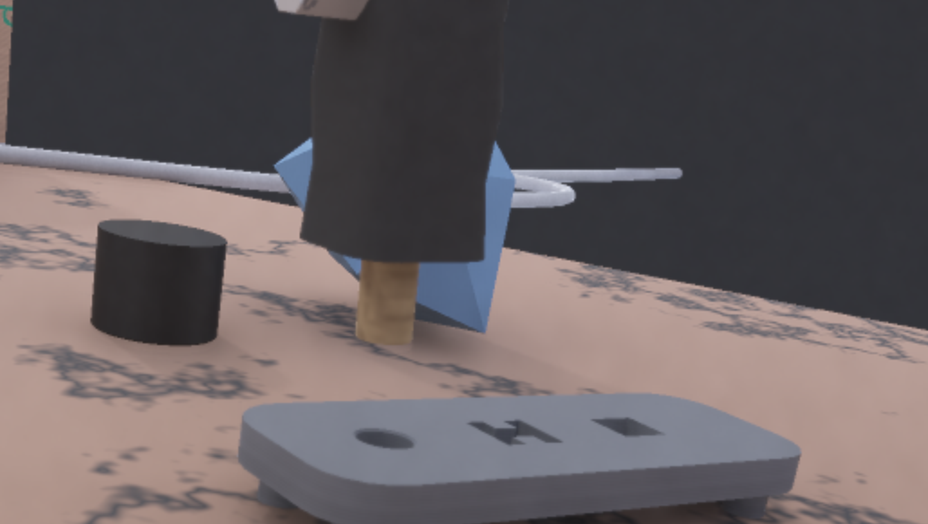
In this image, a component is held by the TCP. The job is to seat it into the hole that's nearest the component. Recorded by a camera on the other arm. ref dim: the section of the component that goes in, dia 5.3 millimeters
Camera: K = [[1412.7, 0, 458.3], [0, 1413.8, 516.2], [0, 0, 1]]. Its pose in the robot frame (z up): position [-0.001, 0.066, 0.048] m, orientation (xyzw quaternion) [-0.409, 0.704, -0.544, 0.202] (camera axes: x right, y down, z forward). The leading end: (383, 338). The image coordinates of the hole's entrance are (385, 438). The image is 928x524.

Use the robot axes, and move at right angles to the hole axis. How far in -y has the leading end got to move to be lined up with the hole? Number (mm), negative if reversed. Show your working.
Move right ≈ 1.6 mm, along [-0.58, -0.81, 0.00]
Move away from the camera ≈ 3.9 mm, along [0.81, -0.58, 0.00]
y: 1.6 × -0.81 + 3.9 × -0.58 = -3.6 mm
Answer: 3.6
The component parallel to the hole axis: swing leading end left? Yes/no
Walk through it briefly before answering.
Leading end at (383, 338)
20 mm back along its center line: (404, 116)
If it were straight, that would be at (415, 118)
The difference has a component of 11.6 px left
At about 11.35 px/mm, that's 11.6 / 11.35 = 1.0 mm
Its upper end leans asin(1.0 / 20) = 3° that way, so its leading end points right
Answer: yes
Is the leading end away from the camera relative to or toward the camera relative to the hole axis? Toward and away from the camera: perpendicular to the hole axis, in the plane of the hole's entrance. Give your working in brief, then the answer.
Leading end at (383, 338), hole at (385, 438)
Gap along the axis ≈ 10.7 mm
Pushed straight in, it lands at (367, 447)
Its miss has a component of 11.4 px toward the camera
Scale that way ≈ 2.96 px/mm
Offset = 11.4 / 2.96 = 3.9 mm
Answer: toward
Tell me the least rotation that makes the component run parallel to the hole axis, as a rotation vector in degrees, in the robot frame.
[3, -1, 0]
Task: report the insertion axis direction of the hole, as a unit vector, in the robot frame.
[0.00, 0.00, -1.00]
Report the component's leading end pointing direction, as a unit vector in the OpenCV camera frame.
[-0.11, 0.94, 0.34]
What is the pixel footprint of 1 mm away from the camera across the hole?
2.9
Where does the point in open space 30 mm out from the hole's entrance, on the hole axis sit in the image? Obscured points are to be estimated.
(432, 126)
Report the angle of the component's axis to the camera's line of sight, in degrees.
77°
